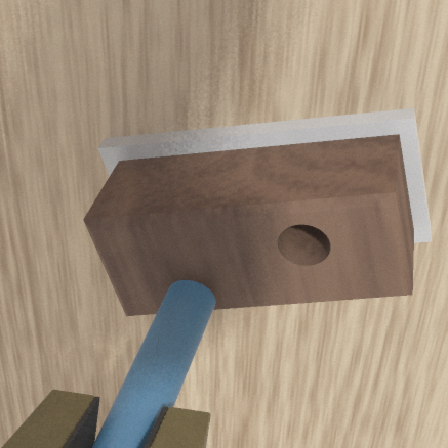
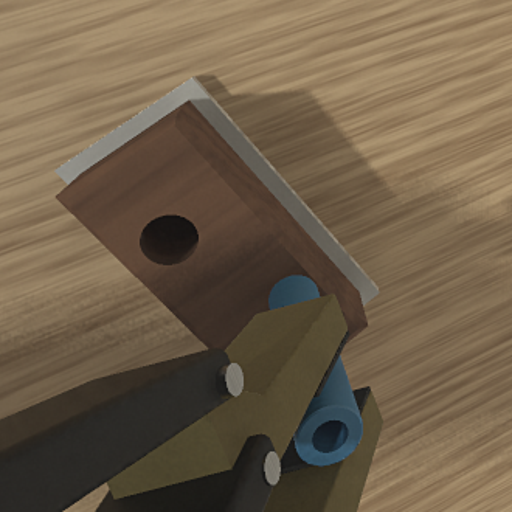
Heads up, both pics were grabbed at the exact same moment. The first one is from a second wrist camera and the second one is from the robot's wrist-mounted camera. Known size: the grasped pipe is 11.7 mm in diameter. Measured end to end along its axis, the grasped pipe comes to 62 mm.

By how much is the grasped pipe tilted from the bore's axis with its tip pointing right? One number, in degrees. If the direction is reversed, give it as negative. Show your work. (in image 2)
Tip at (293, 297)
50 mm back along its center line: (321, 401)
If it were straight, that would be at (297, 394)
The difference has a component of 24.9 px right
At about 5.47 px/mm, that's 24.9 / 5.47 = 4.6 mm
Its rear end leans asin(4.6 / 50) = 5° that way, so its tip points left
=> -5

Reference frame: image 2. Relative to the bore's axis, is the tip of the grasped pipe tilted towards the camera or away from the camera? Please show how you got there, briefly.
Tip at (293, 297)
50 mm back along its center line: (321, 401)
If it were straight, that would be at (297, 394)
The difference has a component of 7.2 px away from the camera
At about 5.06 px/mm, that's 7.2 / 5.06 = 1.4 mm
Its rear end leans asin(1.4 / 50) = 2° that way, so its tip points towards the camera
=> towards

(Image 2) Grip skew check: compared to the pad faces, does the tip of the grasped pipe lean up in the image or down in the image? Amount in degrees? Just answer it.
up, 4°

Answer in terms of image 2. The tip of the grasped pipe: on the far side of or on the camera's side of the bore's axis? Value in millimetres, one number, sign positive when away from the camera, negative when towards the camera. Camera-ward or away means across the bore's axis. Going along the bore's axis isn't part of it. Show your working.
Image 2: tip at (293, 297), bore at (169, 240)
Image 1: tip at (191, 297), bore at (304, 245)
Let g be the gap along the axis, d the offset away from image 2's camera, and s the offset to the right in image 2
s ≈ 29.8 mm
In image 2 it looks 5.0 mm out along the axis: 0.31 g + 0.92 d - 0.22 s = 5.0
In image 1 it looks 17.3 mm out along the axis: 0.65 g - 0.33 d + 0.68 s = 17.3
Solving: g = 1.6 mm, d = 12.0 mm
=> +12.0

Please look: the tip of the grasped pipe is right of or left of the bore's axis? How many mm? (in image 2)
right, 29.8 mm

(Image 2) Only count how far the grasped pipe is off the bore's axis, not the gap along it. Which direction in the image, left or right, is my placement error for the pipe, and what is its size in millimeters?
Right, 29.8 mm

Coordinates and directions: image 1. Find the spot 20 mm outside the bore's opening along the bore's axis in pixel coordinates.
(291, 306)

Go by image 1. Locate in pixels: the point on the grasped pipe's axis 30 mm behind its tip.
(145, 402)

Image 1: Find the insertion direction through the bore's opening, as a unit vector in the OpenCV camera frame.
[0.03, -0.55, 0.84]

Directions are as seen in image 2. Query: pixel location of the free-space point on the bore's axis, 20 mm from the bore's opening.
(156, 268)

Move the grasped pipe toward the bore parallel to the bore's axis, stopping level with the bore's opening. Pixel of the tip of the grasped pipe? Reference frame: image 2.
(293, 294)

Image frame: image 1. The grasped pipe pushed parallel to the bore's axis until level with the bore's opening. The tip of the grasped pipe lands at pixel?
(193, 292)
